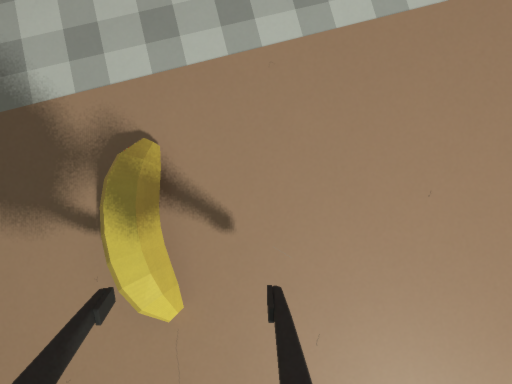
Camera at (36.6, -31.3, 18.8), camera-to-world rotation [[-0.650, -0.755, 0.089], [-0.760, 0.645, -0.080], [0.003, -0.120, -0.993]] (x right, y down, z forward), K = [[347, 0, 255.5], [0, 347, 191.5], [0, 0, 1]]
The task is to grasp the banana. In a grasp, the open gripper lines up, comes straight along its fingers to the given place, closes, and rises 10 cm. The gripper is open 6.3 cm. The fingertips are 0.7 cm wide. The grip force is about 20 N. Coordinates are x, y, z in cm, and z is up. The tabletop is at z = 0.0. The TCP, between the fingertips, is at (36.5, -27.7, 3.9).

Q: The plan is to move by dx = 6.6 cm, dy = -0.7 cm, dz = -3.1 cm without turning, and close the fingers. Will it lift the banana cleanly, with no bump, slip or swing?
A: Yes

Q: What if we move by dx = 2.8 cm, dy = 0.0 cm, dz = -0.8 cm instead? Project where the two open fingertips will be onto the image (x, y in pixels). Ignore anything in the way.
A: (82, 240) and (224, 238)

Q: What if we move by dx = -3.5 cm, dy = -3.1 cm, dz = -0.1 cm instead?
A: (226, 309) and (378, 307)
